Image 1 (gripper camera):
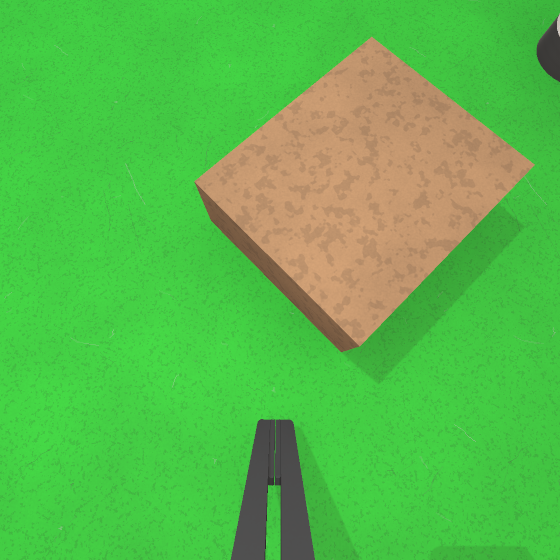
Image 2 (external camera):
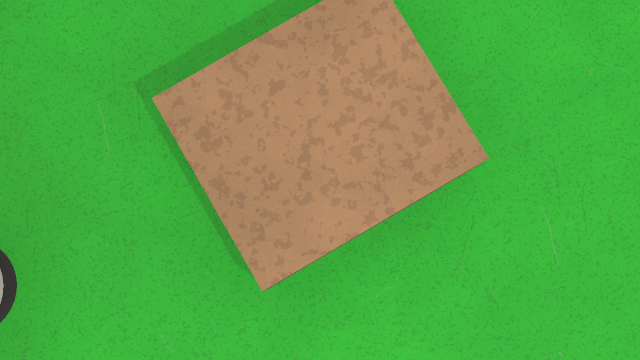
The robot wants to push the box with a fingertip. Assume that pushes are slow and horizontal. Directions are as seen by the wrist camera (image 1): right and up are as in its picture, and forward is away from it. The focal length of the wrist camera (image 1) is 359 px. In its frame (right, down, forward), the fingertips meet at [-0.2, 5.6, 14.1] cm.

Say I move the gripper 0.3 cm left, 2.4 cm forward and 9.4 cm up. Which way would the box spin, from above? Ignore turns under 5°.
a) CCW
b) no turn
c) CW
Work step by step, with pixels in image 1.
The push goes from [275, 423] to [270, 196].
In image 1, it goes mostly up.
The center of mass is at [356, 195]. Projected to the push's height, it's at [351, 206].
The push's line passes left of the center of mass.
Pushing up, left of the center of mass, turns it clockwise.
Answer: c
